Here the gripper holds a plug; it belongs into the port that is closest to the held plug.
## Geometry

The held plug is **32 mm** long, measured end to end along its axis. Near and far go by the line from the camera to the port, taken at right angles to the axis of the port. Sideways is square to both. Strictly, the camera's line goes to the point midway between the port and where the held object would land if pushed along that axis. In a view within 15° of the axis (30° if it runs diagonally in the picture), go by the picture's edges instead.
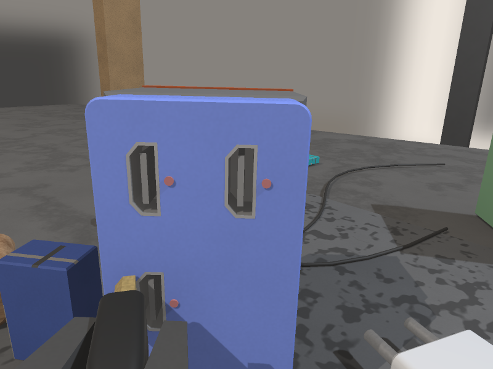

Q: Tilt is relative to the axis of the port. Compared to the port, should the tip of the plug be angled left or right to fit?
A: Right.

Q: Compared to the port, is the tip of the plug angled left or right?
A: Left.

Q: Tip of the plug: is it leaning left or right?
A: Left.

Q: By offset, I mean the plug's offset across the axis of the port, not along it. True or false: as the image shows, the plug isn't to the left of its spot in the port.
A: False
